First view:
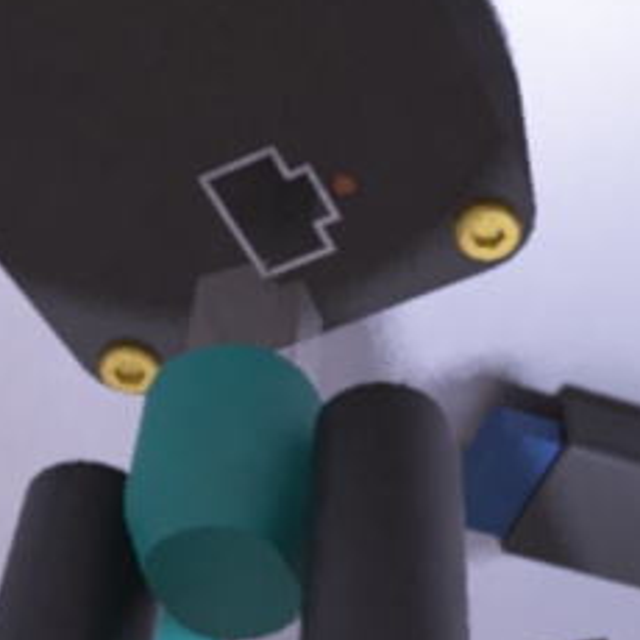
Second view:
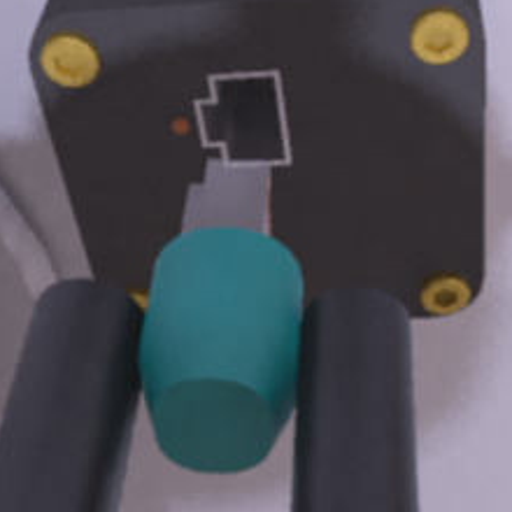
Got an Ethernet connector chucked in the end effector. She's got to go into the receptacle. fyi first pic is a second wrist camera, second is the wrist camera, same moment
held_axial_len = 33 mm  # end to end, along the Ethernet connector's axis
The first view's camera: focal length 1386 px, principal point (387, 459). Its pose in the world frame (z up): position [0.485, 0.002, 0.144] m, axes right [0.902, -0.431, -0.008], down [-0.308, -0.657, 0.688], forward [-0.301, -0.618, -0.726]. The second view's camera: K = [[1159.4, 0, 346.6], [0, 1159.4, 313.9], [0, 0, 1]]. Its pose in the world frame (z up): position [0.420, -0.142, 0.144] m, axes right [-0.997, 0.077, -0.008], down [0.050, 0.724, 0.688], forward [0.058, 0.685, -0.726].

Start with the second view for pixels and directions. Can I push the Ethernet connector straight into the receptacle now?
No. Twist the Ethernet connector 6° counterclockwise, as seen from its tail end. Then slide it straight in.
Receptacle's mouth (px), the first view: (268, 214)
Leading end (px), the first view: (257, 315)
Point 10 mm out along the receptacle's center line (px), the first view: (261, 272)
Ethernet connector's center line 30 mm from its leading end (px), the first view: (228, 553)
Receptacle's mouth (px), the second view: (250, 120)
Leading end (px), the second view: (240, 201)
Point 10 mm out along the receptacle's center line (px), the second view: (245, 169)
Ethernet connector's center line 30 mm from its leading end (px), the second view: (216, 400)
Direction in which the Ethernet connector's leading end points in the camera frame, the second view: [0.01, -0.69, 0.73]
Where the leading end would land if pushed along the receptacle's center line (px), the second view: (250, 118)
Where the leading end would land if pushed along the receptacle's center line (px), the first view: (269, 216)
